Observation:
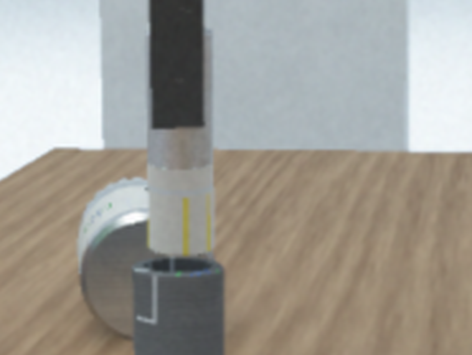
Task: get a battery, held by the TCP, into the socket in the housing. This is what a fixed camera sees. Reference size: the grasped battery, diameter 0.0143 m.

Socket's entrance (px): [177, 265]
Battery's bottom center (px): [181, 247]
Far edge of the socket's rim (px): [177, 258]
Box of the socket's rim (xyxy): [143, 258, 212, 272]
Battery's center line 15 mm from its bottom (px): [180, 183]
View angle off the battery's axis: 72.3°
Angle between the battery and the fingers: 6.1°
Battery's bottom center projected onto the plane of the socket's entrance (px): [181, 262]
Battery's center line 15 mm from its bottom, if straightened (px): [180, 182]
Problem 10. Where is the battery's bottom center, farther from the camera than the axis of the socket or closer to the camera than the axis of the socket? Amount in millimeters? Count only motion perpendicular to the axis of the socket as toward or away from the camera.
Can't tell exactly from this view: probably between 5.0 mm closer and 7.0 mm farther. I'd look again from closer, or from another side.
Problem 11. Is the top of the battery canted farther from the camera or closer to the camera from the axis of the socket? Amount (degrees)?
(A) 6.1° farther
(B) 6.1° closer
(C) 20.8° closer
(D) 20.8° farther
B
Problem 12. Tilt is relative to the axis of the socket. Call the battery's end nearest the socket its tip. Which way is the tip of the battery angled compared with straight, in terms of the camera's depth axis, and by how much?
Away from the camera, 6.1°
